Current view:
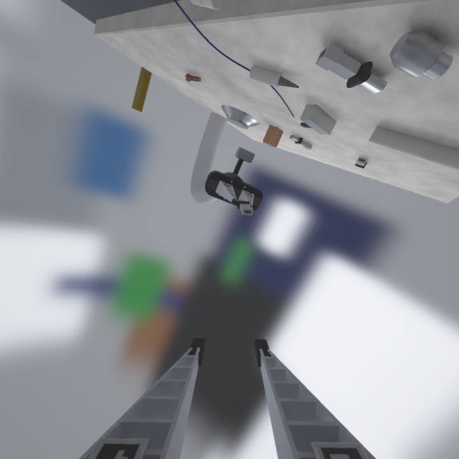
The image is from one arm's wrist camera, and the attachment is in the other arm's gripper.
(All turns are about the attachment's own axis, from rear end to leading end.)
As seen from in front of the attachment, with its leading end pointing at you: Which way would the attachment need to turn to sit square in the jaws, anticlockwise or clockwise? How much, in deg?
Clockwise, 17°
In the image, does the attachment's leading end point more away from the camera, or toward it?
Toward
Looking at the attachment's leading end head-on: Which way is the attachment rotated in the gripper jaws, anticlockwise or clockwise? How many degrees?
Anticlockwise, 17°
